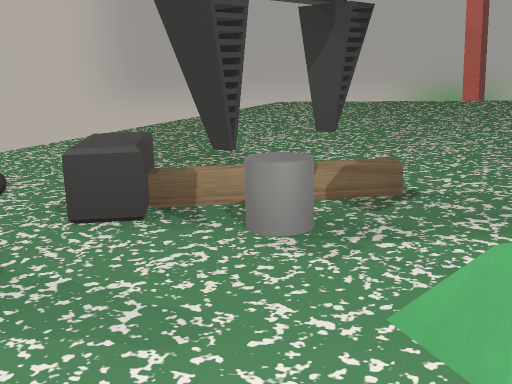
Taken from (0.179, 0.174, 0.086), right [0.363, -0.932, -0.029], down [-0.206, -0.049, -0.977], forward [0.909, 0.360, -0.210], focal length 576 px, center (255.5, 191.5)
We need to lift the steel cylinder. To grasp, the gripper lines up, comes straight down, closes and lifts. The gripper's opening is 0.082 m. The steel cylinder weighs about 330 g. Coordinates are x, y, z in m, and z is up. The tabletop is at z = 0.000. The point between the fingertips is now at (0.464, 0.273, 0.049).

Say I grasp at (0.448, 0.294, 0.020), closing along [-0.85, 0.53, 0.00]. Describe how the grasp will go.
A finger hits the steel cylinder on the way in.
